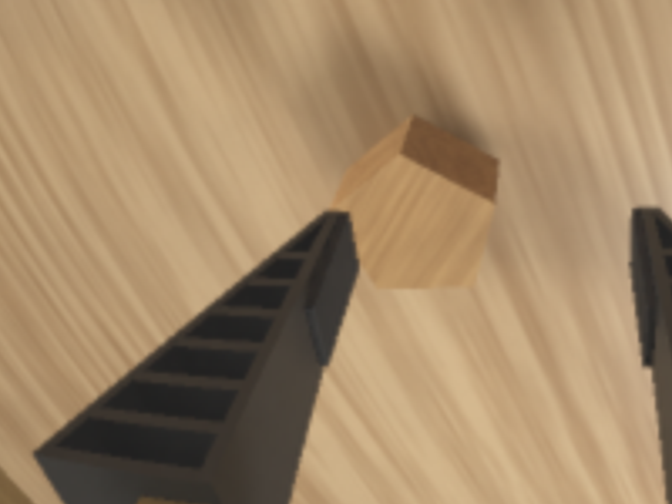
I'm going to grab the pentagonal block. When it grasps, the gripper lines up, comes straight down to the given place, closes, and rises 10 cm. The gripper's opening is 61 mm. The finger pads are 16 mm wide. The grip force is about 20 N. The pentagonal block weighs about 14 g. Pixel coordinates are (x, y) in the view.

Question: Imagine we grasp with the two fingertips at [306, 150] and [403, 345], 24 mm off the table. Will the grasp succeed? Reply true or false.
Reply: false
